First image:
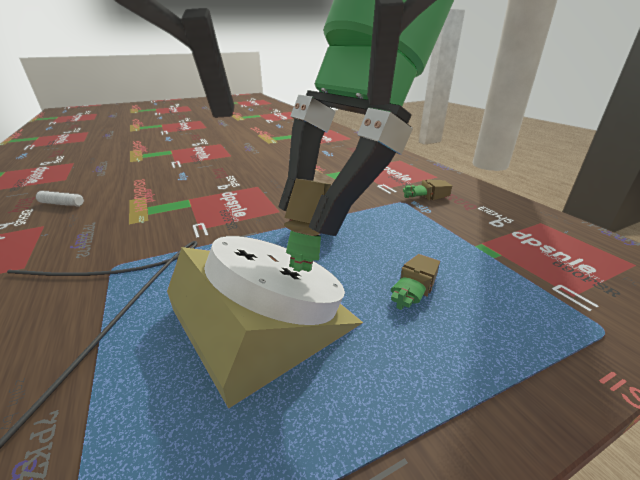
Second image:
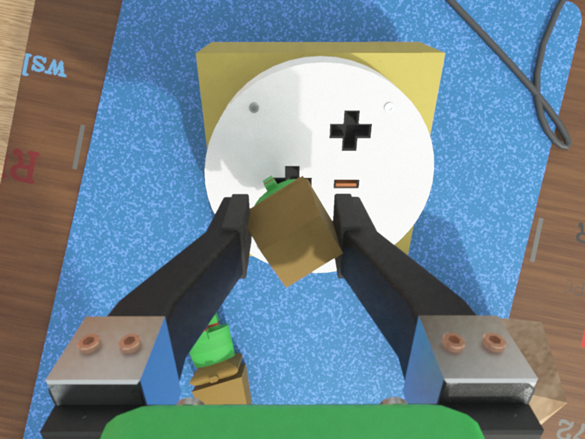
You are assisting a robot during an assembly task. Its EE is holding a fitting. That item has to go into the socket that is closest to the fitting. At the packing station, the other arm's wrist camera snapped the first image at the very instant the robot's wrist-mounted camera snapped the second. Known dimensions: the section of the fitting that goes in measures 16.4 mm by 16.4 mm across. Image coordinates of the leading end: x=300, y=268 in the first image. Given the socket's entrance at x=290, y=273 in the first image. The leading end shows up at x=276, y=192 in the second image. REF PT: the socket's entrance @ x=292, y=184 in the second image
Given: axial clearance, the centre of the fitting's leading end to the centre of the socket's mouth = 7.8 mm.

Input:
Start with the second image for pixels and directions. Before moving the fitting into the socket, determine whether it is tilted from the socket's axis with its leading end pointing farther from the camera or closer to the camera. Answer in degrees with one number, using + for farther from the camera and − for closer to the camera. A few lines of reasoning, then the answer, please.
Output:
If it were straight, the fitting would be seen about 27° from end-on
It's seen about 18° from end-on
Its tail end leans 27 - 18 = 9° closer to the camera, so its leading end points farther from the camera
Answer: 9
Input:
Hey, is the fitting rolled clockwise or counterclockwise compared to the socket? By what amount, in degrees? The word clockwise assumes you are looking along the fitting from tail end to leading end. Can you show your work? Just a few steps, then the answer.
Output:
Across its leading end, its midline runs from x=261, y=201 to x=290, y=183
Matched to the socket, that would run from x=259, y=193 to x=293, y=191
So it's rolled about 30° counterclockwise
Answer: 30° counterclockwise
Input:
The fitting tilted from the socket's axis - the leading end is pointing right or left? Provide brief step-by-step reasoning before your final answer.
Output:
Leading end at x=276, y=192
50 mm back along its center line: x=294, y=234
If it were straight, that would be at x=271, y=256
The difference has a component of 22.2 px right
At about 2.9 px/mm, that's 22.2 / 2.9 = 7.7 mm
Its tail end leans asin(7.7 / 50) = 9° that way, so its leading end points left
Answer: Left
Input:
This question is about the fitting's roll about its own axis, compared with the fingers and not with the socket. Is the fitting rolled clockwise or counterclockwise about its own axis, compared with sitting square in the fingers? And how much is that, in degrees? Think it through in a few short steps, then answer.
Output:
Across its leading end, its midline runs from x=261, y=201 to x=290, y=183
Square in the fingers, that would run from x=259, y=192 to x=293, y=191
So it's rolled about 31° counterclockwise
Answer: 31° counterclockwise
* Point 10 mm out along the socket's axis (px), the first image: x=295, y=261
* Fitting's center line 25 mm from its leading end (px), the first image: x=305, y=236
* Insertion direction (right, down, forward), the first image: [-0.38, 0.90, 0.20]
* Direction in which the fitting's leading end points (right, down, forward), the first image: [-0.16, 0.97, 0.20]
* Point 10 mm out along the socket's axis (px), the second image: x=292, y=193
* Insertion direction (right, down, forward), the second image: [0.00, -0.51, 0.86]
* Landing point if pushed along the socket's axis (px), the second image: x=276, y=184
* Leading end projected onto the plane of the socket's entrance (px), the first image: x=296, y=278
